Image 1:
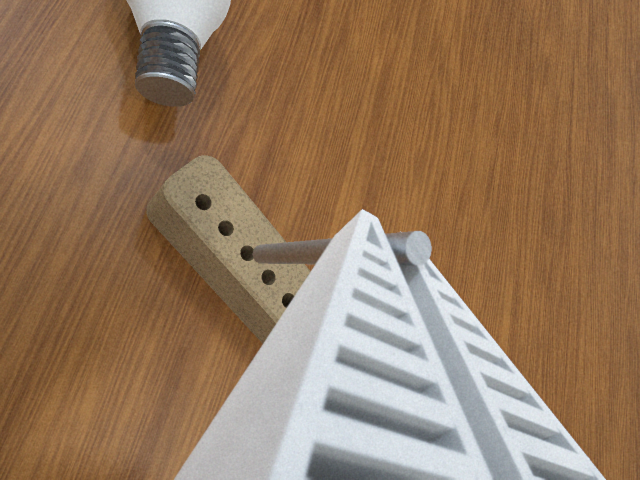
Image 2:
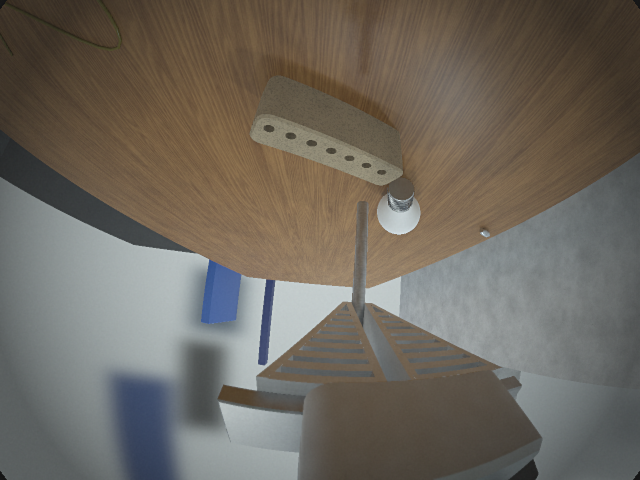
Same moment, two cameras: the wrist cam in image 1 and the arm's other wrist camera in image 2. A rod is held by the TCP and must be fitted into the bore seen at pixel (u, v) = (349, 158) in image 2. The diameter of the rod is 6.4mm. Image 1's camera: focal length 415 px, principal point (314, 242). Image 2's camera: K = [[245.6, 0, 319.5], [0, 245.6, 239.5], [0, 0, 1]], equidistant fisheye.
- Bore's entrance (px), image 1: (247, 253)
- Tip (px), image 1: (261, 254)
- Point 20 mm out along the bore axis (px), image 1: (268, 246)
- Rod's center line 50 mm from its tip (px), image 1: (347, 250)
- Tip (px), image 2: (362, 203)
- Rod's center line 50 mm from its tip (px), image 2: (358, 292)
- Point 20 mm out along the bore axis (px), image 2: (348, 184)
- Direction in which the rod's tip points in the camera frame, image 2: [0.10, -0.92, 0.38]
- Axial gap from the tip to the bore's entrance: 36.3 mm
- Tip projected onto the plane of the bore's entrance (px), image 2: (363, 151)
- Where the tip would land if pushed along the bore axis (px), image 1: (224, 266)

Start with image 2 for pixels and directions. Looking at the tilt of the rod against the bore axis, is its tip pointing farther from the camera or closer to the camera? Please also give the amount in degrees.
Farther, 7°

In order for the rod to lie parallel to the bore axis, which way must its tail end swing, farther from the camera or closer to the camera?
Farther

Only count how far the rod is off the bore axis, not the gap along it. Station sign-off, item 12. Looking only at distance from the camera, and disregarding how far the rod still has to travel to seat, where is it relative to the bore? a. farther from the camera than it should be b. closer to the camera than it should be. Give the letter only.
b

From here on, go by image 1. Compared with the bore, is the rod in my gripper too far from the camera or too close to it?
It's too close to the camera.

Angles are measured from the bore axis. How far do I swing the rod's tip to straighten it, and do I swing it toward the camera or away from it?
4°, toward the camera
